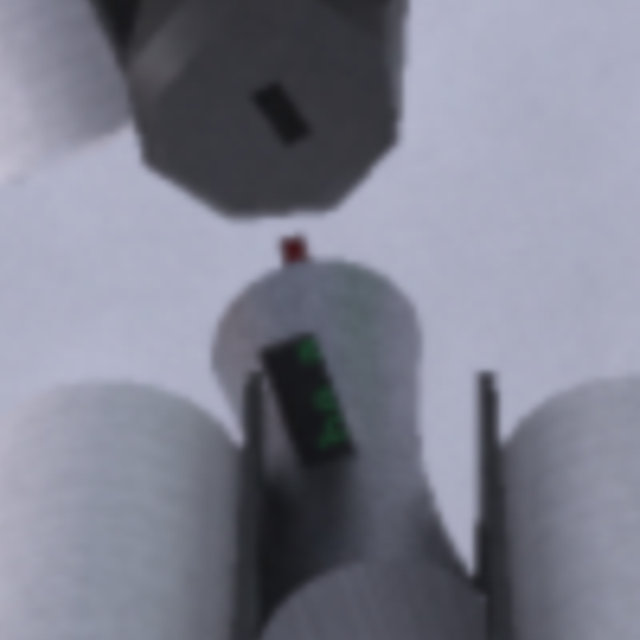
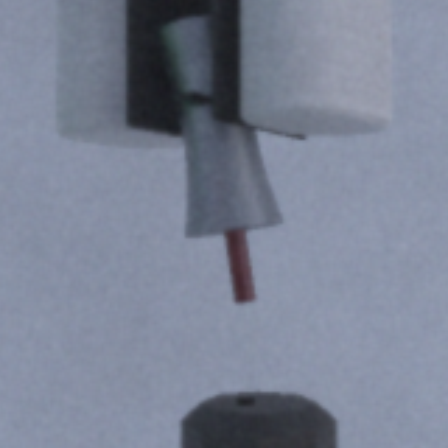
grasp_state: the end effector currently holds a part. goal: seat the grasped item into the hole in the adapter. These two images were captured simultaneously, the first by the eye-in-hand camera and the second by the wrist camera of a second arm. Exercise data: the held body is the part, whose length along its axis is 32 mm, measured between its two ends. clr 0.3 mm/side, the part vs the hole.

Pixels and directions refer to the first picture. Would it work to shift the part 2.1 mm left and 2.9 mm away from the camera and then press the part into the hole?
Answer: Not yet. That move goes the wrong way. Tilt the part's tail end 10.4 degrees left, pivoting on its leading end. Roll it 15.0 degrees counterclockwise, as seen from its tail end. Move the part 2.1 mm left and 2.9 mm toward the camera. Then guide it straight in.

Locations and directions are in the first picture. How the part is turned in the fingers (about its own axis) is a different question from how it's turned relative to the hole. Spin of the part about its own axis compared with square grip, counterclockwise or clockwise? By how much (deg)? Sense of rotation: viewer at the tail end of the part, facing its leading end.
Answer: Hard to tell from this view: probably between 11.0 degrees counterclockwise and 40.0 degrees counterclockwise. A closer look or another angle would help.

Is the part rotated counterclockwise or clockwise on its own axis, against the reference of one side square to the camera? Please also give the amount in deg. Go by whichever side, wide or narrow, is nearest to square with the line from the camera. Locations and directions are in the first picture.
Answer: Unclear from this view: probably between 4.0 degrees clockwise and 24.0 degrees counterclockwise. I'd look again from closer, or from another side.

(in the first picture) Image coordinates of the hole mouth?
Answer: (281, 114)

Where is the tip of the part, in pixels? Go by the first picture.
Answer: (299, 260)

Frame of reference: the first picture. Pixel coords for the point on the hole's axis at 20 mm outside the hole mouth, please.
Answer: (254, 311)

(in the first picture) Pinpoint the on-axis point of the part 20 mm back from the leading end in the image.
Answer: (345, 489)

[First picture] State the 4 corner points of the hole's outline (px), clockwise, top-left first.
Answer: (248, 94), (277, 80), (314, 134), (285, 148)

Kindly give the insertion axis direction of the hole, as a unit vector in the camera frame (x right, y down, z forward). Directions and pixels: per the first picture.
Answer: [0.03, -0.43, 0.90]

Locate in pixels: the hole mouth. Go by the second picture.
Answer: (245, 401)

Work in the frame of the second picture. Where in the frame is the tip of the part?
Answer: (245, 302)

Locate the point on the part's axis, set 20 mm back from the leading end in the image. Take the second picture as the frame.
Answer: (219, 130)

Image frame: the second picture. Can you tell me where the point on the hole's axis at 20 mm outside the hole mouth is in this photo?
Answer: (245, 222)

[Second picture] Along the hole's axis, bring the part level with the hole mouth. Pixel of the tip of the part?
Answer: (245, 395)

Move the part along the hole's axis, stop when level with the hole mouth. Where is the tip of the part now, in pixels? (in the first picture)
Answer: (311, 158)
